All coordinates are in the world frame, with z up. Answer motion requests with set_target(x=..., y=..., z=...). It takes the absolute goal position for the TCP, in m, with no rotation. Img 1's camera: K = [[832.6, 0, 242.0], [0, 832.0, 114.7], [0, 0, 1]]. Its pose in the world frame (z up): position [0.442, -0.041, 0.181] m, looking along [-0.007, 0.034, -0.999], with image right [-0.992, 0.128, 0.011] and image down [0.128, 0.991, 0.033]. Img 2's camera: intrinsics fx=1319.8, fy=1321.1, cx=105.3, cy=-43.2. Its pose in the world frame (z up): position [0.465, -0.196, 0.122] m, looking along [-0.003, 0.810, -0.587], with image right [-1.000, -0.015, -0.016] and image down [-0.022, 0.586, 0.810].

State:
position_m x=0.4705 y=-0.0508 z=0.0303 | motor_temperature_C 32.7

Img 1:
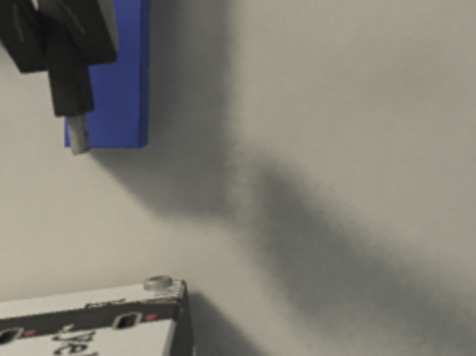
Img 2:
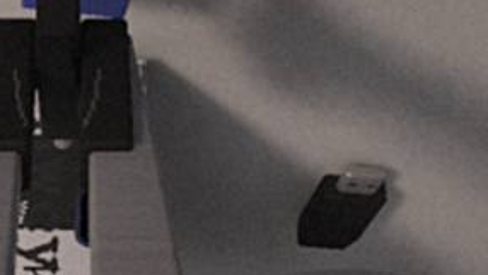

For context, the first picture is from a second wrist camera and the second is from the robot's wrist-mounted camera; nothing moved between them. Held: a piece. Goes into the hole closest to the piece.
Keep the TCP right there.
set_target(x=0.4705, y=-0.0508, z=0.0303)
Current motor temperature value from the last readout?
32.7 C
